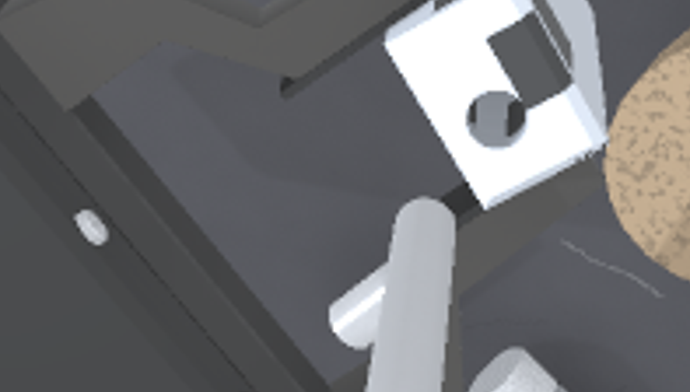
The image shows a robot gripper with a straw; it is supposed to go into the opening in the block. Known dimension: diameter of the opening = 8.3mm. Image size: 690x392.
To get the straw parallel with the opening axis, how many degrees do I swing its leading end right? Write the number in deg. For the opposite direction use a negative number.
0
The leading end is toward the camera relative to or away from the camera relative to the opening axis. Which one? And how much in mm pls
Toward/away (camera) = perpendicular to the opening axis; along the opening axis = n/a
Away, 5.9 mm
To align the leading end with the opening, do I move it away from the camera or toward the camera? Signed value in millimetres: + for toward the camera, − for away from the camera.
5.9
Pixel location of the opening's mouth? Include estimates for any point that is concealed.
(497, 120)
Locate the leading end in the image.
(425, 226)
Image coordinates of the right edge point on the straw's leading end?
(456, 229)
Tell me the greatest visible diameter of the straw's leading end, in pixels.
61 px
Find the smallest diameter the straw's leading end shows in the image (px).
56 px
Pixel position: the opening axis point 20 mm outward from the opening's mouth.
(494, 175)
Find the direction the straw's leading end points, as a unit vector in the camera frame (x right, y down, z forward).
[0.00, -0.50, 0.86]
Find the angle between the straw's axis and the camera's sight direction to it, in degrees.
24 deg
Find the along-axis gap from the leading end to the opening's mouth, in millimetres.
24.0 mm
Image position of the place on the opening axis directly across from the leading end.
(494, 188)
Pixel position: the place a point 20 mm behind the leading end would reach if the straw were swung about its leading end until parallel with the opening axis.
(416, 298)
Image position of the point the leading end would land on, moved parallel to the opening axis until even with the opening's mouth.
(434, 155)
